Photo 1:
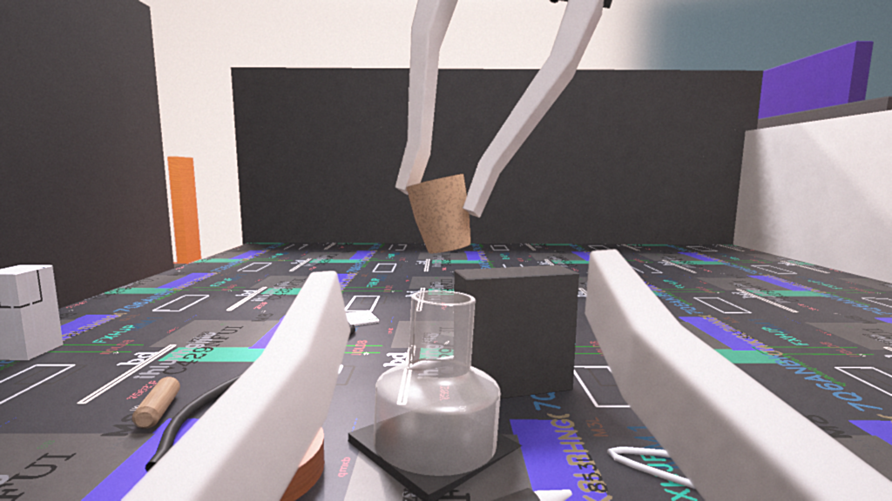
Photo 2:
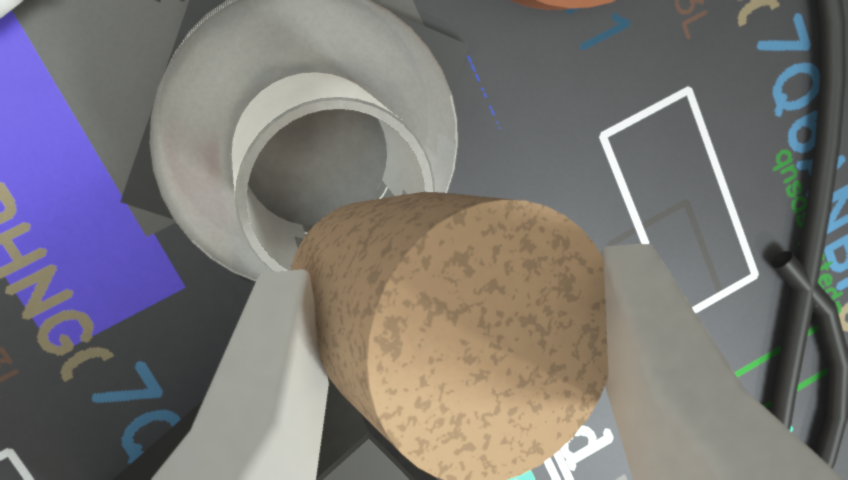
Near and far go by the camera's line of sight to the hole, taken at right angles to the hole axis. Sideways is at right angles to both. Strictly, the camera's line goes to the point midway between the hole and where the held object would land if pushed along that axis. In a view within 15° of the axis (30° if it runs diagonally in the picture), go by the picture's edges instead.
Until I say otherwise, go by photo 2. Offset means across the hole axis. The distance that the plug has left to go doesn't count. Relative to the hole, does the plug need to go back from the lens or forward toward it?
Forward toward the lens, 4.8 mm.
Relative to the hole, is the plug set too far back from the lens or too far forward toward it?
Too far back from the lens, 4.8 mm.
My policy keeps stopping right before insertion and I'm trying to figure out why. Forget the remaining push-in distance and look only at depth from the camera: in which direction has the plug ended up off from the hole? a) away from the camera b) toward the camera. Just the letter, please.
a
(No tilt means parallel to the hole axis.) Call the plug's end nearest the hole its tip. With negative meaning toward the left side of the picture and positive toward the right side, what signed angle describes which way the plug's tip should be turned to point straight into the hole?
+16°
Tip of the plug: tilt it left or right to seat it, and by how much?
Right by 16°
